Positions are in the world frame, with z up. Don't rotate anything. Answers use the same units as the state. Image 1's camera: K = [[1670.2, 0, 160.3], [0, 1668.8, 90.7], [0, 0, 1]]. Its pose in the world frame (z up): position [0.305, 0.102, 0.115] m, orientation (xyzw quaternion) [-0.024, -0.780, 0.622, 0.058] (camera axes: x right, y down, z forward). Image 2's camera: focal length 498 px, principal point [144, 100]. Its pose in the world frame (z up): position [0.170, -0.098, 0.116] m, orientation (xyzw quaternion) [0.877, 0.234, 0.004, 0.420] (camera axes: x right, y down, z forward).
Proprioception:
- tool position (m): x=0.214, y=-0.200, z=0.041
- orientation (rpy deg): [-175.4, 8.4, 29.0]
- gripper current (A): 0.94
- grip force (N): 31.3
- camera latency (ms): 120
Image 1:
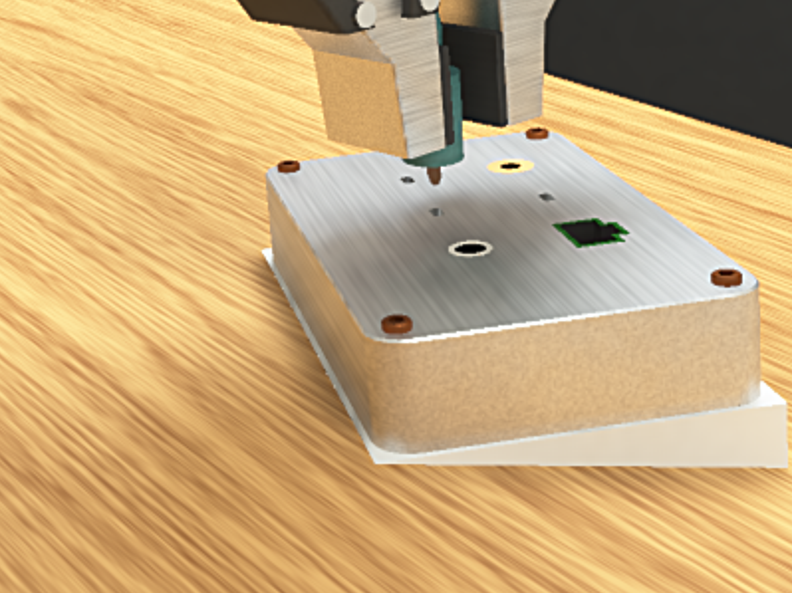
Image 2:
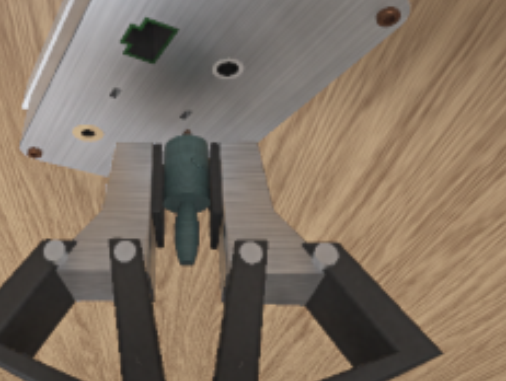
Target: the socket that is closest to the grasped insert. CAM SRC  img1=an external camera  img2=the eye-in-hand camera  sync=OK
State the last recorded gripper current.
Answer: 0.94 A
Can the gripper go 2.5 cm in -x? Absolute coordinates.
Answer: x=0.189, y=-0.200, z=0.041
